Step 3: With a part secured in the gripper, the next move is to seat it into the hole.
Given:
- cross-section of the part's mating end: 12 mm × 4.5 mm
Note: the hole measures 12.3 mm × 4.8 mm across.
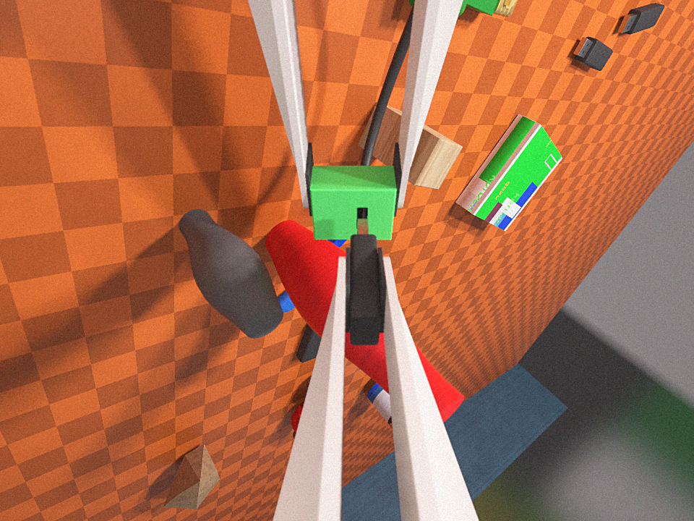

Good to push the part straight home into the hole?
Yes. It's lined up and straight, so push it straight in.
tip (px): (362, 229)
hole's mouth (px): (362, 218)
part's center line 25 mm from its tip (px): (363, 272)
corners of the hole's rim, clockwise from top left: (356, 207), (368, 207), (367, 229), (356, 229)
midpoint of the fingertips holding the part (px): (363, 269)
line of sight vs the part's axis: 41°
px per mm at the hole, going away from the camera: 1.8
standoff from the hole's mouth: 7.3 mm
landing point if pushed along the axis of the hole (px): (362, 218)
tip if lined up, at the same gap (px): (362, 229)
